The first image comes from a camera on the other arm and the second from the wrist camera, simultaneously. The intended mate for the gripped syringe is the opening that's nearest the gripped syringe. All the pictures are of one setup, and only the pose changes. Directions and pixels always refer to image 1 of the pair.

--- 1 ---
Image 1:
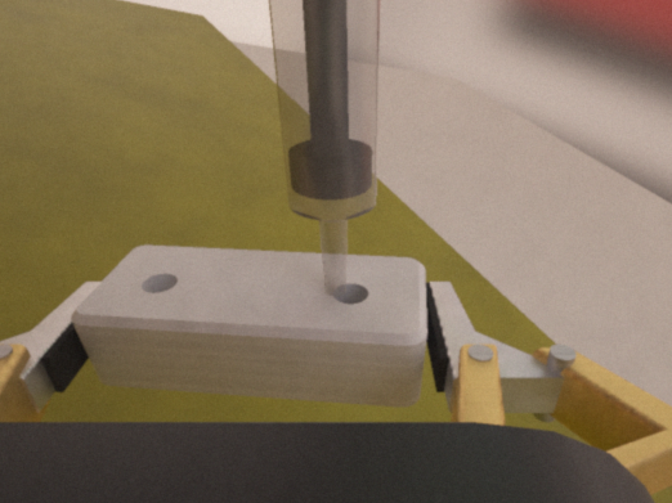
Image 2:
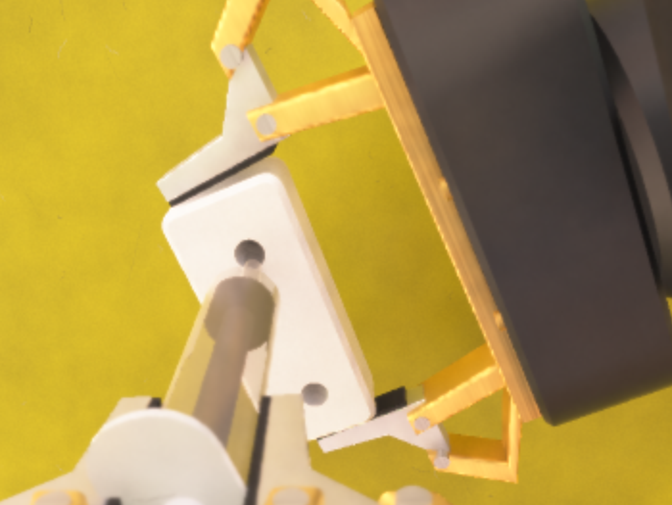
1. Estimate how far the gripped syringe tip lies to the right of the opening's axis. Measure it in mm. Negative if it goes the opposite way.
-3.2

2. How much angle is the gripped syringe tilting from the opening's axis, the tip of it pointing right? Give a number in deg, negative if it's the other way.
0.0

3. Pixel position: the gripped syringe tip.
(335, 290)

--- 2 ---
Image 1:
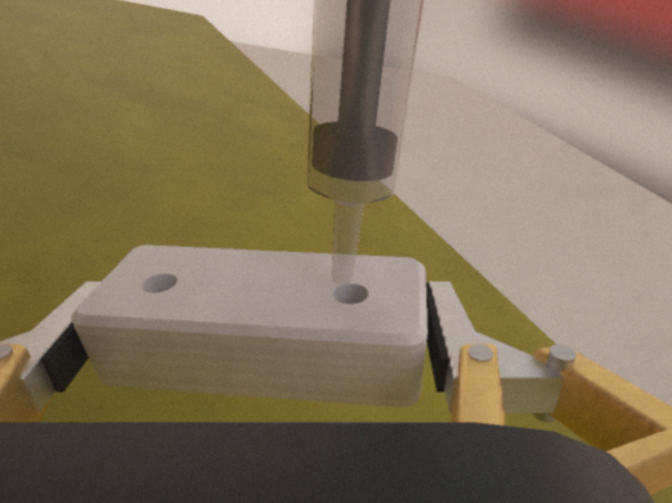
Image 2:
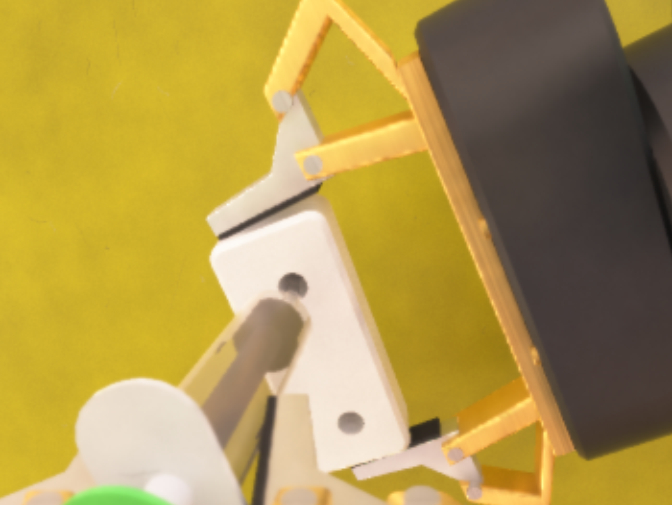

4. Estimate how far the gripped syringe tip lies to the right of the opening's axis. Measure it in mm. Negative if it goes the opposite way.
-1.8

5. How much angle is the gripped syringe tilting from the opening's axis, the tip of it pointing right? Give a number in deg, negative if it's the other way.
-6.1

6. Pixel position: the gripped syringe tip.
(341, 278)

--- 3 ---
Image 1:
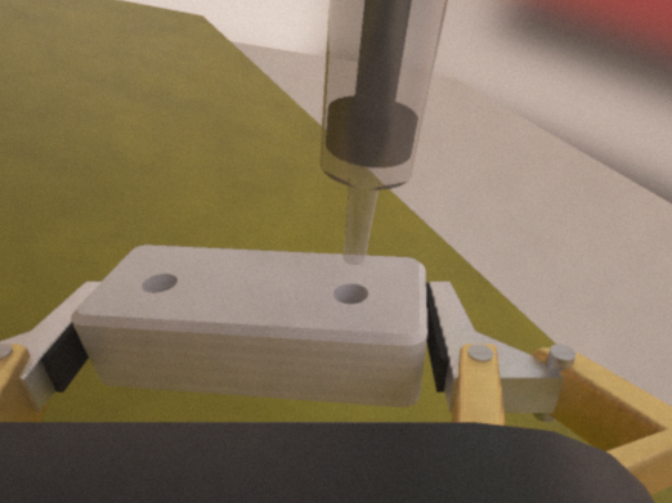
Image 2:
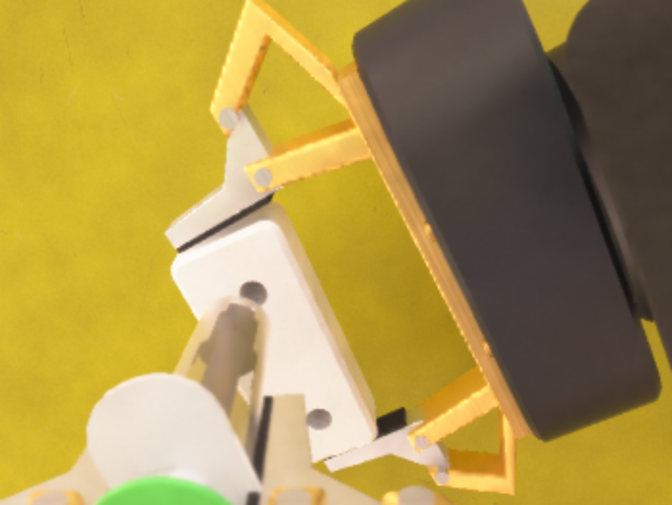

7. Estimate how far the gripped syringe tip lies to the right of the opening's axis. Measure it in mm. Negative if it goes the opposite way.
0.8

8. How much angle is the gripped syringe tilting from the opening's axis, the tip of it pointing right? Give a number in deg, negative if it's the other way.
-6.4

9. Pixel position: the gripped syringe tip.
(354, 258)
